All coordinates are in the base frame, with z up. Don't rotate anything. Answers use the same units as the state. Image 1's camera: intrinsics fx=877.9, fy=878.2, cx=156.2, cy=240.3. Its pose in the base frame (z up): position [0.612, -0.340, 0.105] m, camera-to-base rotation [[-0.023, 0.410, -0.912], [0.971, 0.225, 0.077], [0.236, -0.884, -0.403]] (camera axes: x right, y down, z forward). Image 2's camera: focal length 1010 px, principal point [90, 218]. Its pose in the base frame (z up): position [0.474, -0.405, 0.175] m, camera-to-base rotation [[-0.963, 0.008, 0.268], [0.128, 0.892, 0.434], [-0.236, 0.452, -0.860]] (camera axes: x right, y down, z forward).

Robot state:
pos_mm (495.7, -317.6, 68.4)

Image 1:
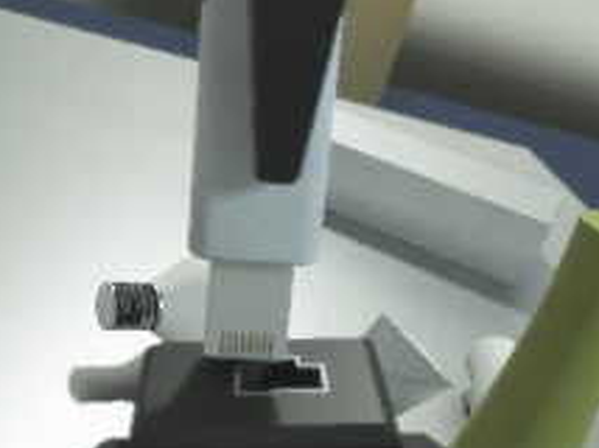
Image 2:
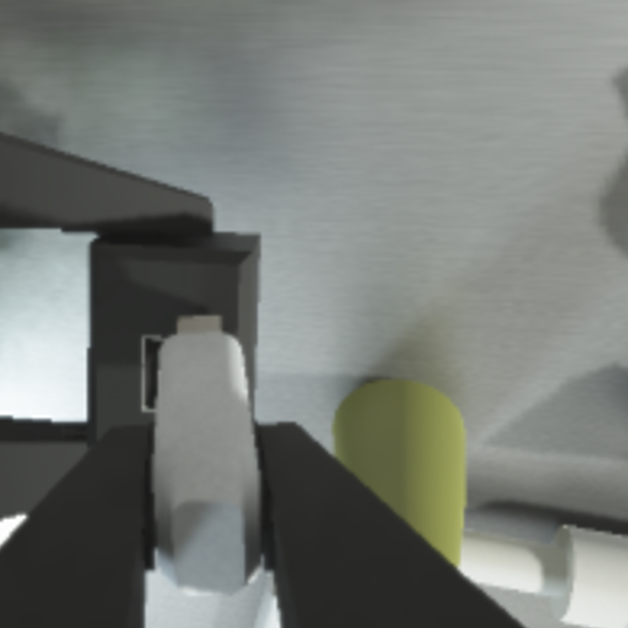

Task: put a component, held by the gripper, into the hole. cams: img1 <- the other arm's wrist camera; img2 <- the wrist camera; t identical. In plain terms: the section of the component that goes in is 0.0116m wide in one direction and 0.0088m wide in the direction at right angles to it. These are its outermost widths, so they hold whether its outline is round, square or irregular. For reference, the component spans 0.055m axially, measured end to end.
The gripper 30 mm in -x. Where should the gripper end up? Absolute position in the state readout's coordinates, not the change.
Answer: (465.7, -317.6, 68.4)

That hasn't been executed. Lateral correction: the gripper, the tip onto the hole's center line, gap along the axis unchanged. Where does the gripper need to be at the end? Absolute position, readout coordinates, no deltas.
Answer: (501.8, -313.2, 70.1)
